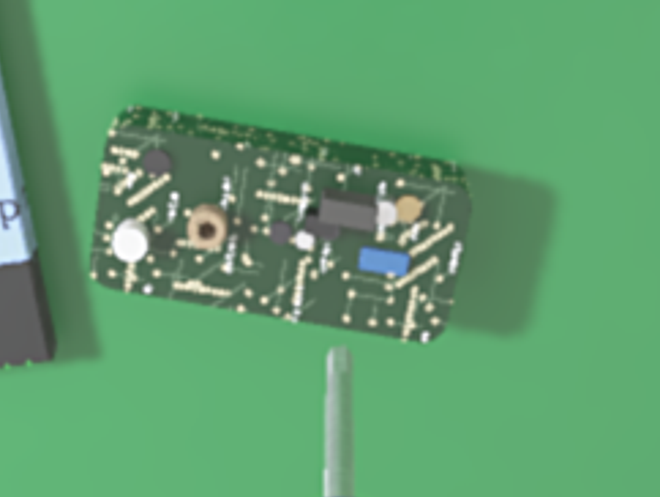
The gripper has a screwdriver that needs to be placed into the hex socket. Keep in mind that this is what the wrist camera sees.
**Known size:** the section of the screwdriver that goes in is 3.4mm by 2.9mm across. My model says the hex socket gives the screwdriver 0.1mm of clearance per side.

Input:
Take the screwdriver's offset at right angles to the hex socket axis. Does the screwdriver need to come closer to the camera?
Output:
No.
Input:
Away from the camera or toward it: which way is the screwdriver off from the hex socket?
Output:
toward
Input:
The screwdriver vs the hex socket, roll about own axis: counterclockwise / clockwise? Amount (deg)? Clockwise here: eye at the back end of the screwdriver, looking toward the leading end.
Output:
Can't tell exactly from this view: probably between 41° clockwise and 7° clockwise. A closer look or another angle would help.
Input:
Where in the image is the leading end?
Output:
[340, 356]
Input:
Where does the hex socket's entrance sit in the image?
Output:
[207, 231]
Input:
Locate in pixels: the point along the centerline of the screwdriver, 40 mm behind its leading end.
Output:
[339, 478]
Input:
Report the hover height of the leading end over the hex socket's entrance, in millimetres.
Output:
89.0 mm
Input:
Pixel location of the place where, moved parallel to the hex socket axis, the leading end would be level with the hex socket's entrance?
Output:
[340, 177]
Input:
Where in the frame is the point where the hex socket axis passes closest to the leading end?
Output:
[166, 422]
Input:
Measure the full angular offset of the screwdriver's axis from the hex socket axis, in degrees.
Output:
0°
